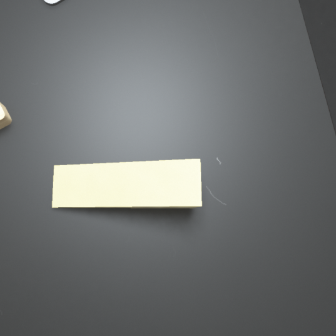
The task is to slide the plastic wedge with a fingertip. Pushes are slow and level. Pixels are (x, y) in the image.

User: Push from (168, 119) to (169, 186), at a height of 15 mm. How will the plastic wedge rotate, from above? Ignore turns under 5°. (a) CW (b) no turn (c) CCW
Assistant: a

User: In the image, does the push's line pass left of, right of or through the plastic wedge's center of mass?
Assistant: Right of it

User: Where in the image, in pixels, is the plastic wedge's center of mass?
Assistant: (143, 185)

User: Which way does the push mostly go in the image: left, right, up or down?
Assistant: down
